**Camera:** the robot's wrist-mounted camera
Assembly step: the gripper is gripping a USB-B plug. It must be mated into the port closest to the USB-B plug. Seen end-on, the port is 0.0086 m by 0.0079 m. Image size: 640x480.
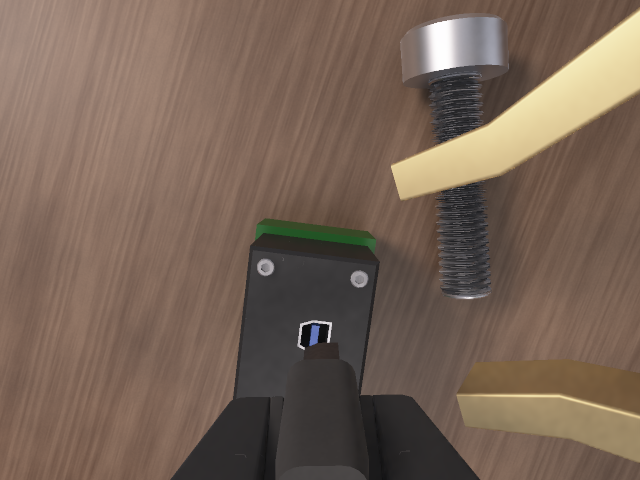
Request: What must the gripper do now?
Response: Swing the USB-B plug's tail end 4 degrees closer to the camera, pivoting on its tip. Roll it 8 degrees clockwise, as seen from its tail end. Shift the USB-B plug 1.8 mm left and 7.3 mm farther from the camera. Then push it straight in.
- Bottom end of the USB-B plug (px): (321, 359)
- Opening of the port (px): (314, 336)
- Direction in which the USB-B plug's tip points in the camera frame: [0.00, -0.19, 0.98]
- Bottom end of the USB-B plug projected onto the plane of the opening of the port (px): (320, 313)
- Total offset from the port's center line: 7.5 mm
